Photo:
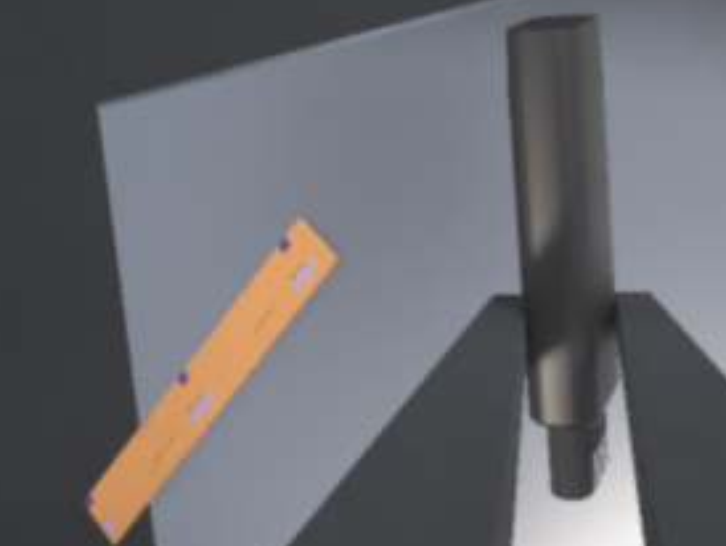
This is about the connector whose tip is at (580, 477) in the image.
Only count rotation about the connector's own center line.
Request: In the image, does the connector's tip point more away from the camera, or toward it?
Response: away

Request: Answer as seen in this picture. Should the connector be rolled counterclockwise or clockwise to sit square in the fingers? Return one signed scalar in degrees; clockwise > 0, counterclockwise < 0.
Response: -14

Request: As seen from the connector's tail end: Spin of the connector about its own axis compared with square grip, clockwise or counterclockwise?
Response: clockwise

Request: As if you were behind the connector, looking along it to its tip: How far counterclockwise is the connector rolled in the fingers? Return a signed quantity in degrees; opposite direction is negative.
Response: -14
